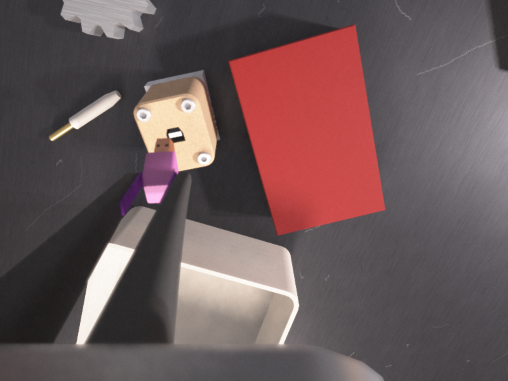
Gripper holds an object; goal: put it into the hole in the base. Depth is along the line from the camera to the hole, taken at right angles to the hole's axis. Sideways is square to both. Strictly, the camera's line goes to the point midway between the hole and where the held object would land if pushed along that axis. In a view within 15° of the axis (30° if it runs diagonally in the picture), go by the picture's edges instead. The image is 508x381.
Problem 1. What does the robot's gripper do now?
Swing the object's rear end 9° left and 7° toward the camera, pivoting on its tip. Turn it 11° counterclockwise, as seen from its rear end. Shift the object 2.7 mm right and 5.0 mm away from the camera. Then slide it straight in.
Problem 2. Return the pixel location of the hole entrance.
x=175, y=135
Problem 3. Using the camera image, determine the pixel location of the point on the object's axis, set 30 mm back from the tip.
x=159, y=190
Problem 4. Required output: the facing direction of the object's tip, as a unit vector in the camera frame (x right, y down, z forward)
[-0.12, -0.67, 0.74]
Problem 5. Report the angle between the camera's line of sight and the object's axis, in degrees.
35°
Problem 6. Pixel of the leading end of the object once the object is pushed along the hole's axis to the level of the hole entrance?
x=173, y=124
